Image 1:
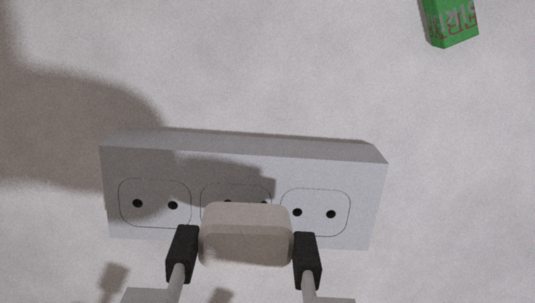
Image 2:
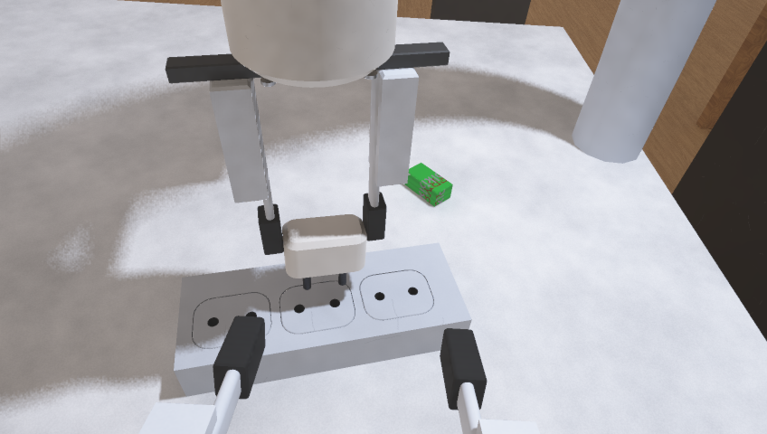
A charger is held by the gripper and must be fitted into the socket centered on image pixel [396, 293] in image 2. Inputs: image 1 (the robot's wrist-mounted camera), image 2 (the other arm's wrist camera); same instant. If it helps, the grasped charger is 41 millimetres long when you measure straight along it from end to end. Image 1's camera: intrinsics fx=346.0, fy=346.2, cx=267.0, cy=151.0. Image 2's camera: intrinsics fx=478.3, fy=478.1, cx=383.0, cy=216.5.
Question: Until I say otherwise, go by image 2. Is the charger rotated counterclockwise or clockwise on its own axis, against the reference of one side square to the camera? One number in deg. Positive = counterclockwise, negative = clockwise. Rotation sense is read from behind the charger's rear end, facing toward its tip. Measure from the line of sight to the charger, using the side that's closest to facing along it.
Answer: 7.6

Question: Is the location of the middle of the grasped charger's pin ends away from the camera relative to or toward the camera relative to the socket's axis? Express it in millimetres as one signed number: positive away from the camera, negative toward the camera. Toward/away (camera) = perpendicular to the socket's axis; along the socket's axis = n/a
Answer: -1

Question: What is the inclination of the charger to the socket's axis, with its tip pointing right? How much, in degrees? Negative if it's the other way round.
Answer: -1.1

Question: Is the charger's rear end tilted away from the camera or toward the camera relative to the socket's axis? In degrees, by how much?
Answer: away, 3.7 deg

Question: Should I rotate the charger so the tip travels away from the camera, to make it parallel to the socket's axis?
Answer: yes

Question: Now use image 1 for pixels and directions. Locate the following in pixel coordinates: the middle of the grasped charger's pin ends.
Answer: (245, 203)

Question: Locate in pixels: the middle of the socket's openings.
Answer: (314, 213)

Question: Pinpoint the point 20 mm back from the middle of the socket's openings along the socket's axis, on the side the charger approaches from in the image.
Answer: (319, 235)

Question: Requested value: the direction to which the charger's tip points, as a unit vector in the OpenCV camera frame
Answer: [-0.06, -0.35, 0.93]

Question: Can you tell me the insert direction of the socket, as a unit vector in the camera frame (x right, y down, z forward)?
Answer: [-0.02, -0.40, 0.92]

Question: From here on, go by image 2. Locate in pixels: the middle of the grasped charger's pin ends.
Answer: (324, 285)

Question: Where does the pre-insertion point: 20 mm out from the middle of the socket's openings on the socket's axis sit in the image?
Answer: (399, 270)

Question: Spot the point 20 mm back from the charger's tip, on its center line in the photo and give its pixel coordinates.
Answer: (324, 259)

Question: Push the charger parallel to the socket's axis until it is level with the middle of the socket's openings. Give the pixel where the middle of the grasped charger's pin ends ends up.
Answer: (325, 292)

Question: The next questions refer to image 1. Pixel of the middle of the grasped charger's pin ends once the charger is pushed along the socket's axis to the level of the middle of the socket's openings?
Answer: (246, 196)

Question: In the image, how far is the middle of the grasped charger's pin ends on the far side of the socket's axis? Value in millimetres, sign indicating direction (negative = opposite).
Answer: -15

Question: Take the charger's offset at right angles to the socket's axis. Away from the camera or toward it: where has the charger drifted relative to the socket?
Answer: Toward it
